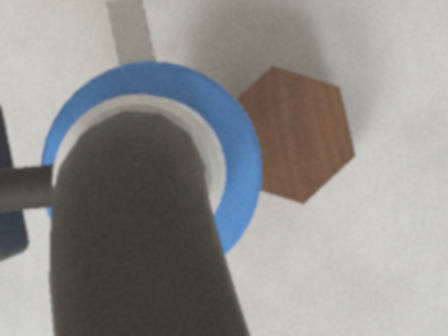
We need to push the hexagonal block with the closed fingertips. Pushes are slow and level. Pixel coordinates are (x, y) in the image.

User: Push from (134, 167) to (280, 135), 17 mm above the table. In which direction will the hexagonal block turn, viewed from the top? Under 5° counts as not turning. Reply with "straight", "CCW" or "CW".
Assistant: straight
